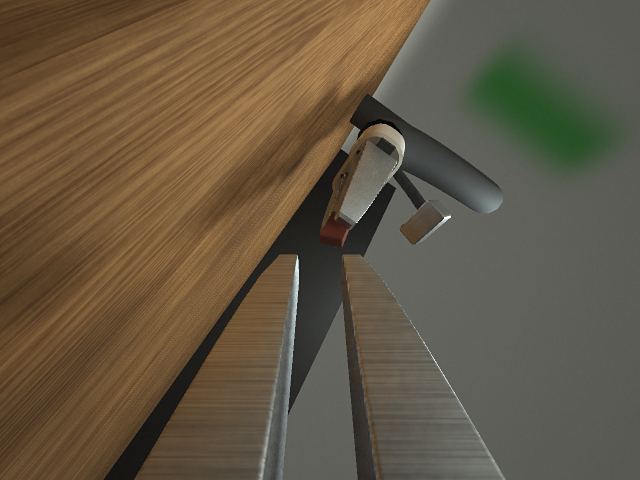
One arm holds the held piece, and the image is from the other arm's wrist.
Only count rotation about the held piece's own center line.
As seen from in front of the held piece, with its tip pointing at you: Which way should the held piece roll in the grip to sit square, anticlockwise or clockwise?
Clockwise
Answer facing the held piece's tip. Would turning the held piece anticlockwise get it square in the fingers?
No
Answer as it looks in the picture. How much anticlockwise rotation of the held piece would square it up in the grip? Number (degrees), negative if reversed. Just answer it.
-28
